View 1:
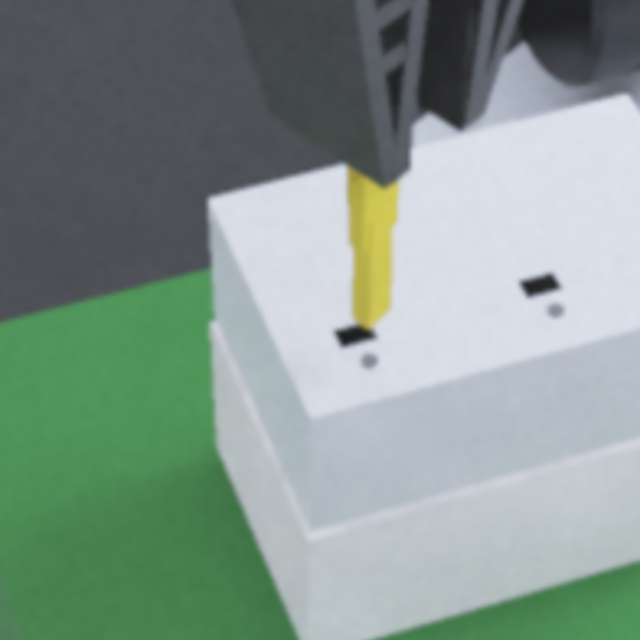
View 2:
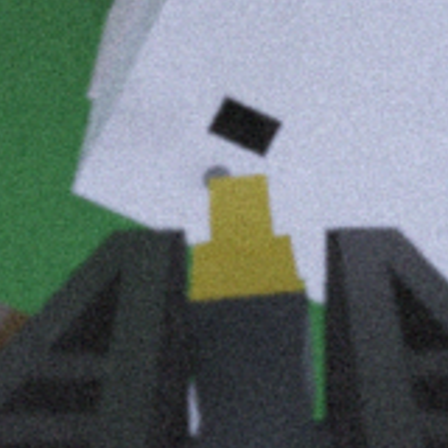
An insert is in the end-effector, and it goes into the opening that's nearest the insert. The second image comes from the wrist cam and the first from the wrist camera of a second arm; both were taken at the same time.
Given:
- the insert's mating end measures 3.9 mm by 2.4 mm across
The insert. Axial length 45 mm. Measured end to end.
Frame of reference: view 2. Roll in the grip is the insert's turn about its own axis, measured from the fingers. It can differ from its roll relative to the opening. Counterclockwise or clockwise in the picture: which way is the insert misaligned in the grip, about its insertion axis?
counterclockwise

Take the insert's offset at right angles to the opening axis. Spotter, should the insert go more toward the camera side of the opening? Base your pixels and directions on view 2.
Yes

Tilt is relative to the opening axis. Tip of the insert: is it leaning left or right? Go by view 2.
Left.

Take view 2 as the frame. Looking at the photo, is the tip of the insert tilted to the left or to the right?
To the left.

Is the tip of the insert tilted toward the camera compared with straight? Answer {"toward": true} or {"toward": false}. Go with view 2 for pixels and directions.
{"toward": false}

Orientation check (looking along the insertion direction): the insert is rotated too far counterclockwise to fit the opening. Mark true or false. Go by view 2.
True

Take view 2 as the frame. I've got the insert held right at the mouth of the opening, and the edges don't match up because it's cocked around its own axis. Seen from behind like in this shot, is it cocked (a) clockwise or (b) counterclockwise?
b
